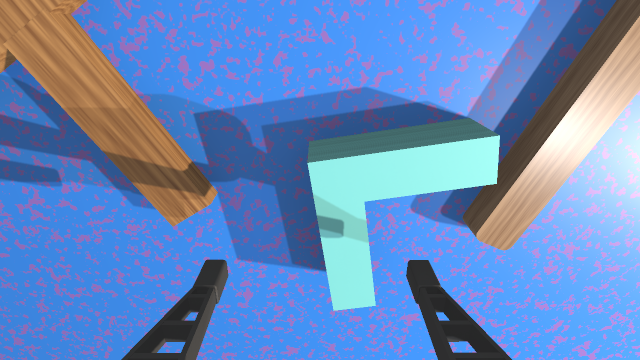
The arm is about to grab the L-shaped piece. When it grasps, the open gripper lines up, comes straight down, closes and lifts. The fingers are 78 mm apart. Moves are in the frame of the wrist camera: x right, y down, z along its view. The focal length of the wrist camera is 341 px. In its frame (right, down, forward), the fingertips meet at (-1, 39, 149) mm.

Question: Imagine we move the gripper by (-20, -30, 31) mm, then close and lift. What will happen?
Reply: A finger hits the L-shaped piece on the way in.

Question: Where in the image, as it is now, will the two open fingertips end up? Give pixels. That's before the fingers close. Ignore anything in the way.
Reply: (206, 196) and (354, 196)
